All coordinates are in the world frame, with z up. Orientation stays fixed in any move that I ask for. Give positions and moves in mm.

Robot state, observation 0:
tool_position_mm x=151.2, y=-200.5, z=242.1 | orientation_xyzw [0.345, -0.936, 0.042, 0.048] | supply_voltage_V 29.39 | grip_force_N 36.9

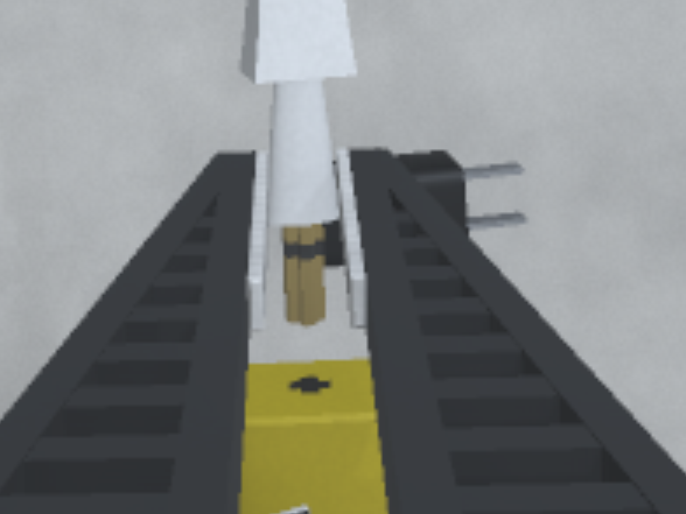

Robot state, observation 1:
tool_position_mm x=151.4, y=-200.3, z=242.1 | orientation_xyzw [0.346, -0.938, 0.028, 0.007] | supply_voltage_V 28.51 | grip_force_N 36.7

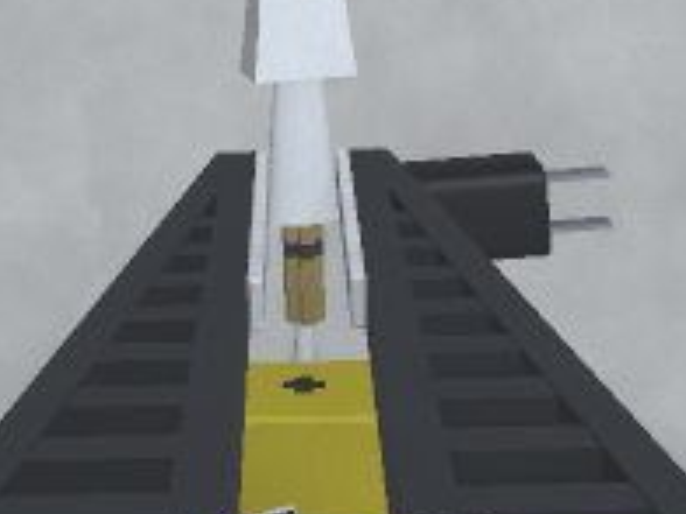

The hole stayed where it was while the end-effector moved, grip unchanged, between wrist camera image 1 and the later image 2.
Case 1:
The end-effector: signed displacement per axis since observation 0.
x=0.2, y=0.2, z=0.0
